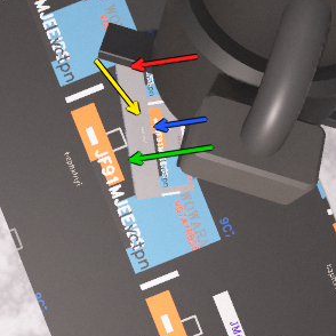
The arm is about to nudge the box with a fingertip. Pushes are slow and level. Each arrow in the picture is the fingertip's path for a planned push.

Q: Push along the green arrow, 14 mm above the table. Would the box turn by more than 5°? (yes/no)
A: yes

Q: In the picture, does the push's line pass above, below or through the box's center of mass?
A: Below it

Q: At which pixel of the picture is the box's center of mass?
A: (153, 127)

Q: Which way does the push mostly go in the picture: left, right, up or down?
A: left

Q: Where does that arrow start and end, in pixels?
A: From (211, 147) to (131, 159)
